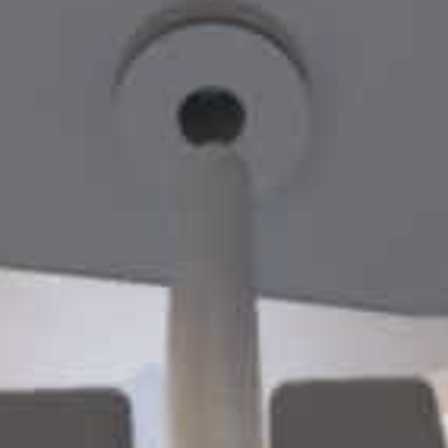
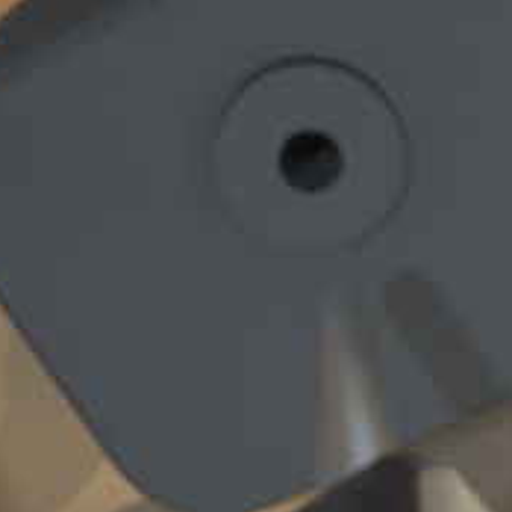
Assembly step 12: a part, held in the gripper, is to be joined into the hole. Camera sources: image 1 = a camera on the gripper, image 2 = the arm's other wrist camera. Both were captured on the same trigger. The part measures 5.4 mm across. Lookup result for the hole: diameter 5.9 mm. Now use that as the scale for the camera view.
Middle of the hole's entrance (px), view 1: (211, 118)
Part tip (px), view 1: (213, 178)
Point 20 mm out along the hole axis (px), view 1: (217, 204)
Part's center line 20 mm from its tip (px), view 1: (212, 286)
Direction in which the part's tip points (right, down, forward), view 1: [-0.02, -0.51, 0.86]
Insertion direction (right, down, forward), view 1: [-0.05, -0.53, 0.85]
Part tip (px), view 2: (333, 278)
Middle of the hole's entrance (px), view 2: (310, 161)
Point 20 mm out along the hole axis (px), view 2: (314, 255)
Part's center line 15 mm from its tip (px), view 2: (345, 368)
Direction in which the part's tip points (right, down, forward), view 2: [-0.11, -0.60, 0.79]
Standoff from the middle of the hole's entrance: 20 mm
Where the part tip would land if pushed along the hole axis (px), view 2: (327, 180)
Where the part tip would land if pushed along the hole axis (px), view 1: (208, 93)

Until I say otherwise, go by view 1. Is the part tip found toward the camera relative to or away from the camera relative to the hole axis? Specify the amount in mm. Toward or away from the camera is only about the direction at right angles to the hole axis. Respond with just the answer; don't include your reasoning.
Toward, 2 mm

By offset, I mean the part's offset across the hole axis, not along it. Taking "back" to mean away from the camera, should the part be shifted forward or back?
back

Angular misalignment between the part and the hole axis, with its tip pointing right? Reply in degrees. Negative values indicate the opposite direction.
1

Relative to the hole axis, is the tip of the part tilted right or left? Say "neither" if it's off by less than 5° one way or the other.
neither
